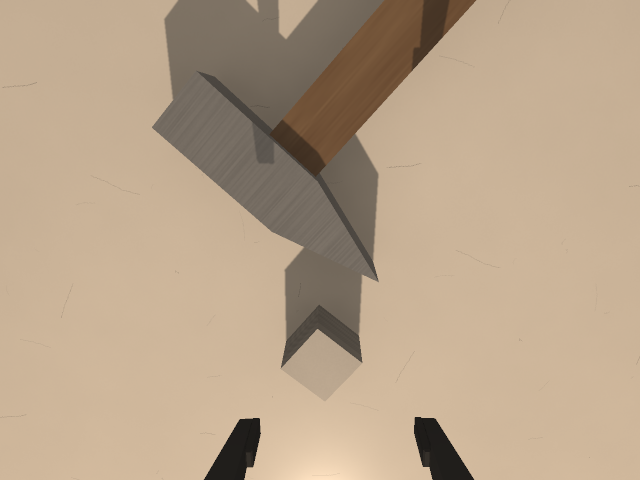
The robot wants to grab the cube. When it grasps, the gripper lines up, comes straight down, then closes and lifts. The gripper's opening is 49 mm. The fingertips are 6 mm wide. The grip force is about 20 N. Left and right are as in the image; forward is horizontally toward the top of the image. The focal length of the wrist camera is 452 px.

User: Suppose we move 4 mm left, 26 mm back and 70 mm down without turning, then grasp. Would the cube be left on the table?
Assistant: Yes

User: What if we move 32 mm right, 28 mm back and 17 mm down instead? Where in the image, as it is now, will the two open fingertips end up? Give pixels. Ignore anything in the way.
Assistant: (354, 461) and (487, 461)

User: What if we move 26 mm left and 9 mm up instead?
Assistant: (170, 444) and (332, 443)
